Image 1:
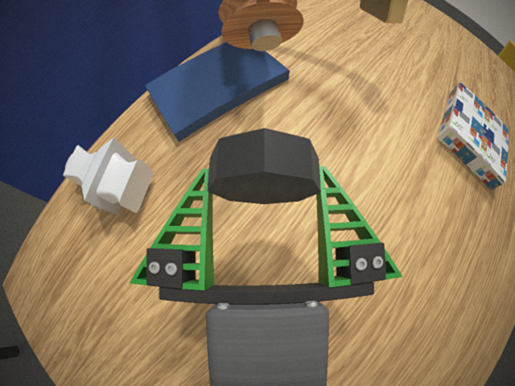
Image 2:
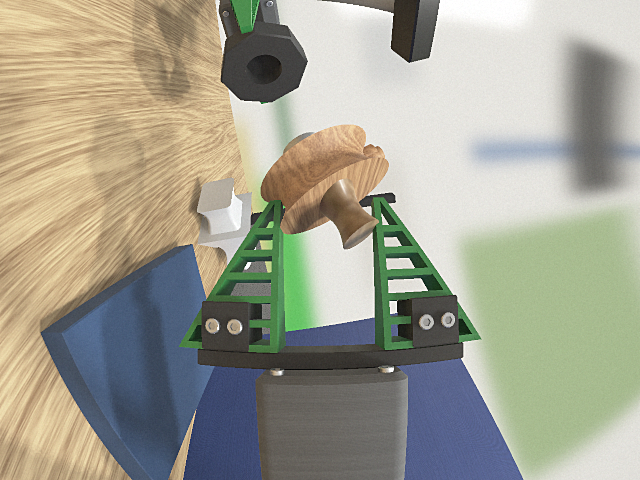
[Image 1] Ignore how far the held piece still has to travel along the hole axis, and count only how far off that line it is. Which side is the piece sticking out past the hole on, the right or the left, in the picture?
right
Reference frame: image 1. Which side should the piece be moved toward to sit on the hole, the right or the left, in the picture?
left
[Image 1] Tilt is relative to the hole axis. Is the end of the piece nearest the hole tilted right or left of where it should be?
right
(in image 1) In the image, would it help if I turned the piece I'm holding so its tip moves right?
No
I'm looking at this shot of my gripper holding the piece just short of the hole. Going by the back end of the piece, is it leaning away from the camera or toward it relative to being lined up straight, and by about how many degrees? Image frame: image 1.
Toward the camera, 19°
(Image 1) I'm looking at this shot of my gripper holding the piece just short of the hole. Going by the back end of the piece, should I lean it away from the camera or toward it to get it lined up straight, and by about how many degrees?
Away from the camera, 19°
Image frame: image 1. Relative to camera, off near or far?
Near
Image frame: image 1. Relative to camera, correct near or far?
Far
